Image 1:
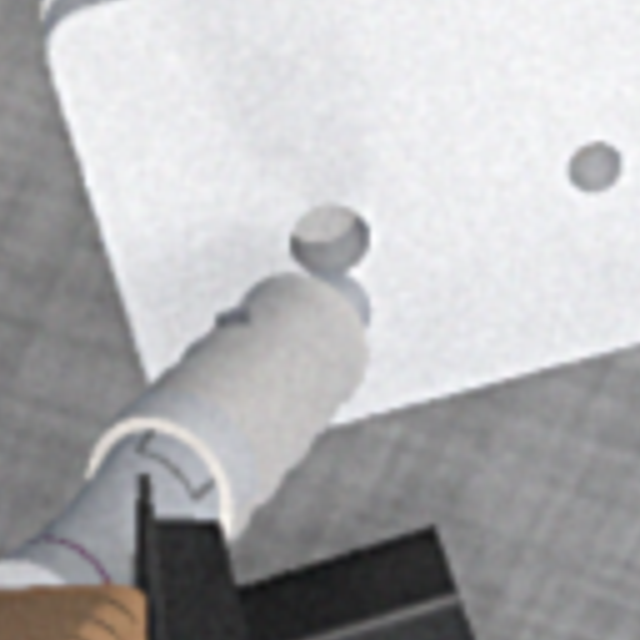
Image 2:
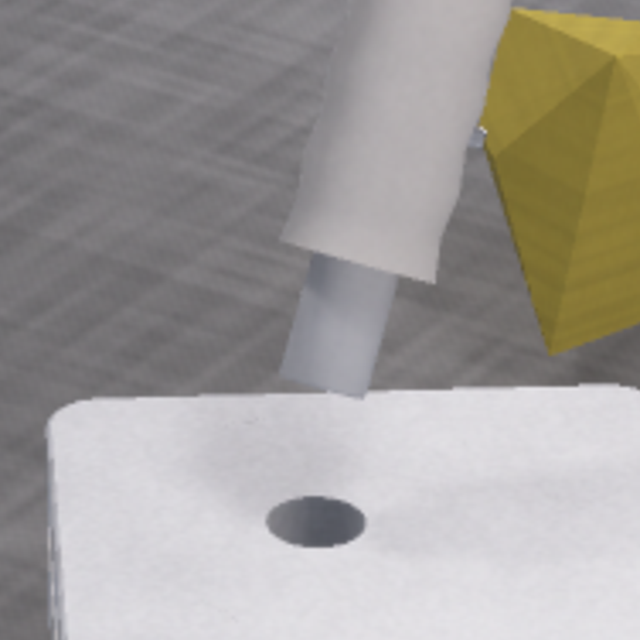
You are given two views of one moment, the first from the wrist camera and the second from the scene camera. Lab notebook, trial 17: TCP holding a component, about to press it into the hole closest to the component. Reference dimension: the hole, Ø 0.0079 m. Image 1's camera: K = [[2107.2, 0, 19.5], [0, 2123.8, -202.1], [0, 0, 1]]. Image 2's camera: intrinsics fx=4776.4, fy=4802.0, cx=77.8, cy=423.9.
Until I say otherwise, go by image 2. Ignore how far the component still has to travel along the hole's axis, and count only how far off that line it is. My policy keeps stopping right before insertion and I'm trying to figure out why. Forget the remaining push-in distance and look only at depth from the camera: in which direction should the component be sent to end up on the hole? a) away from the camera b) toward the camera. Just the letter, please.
b

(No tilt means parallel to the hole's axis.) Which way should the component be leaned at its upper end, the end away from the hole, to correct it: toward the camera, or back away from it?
Toward the camera

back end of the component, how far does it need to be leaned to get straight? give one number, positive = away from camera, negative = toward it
-26.7°

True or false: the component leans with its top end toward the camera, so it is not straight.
False

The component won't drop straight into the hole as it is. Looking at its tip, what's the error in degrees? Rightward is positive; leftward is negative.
-14.4°
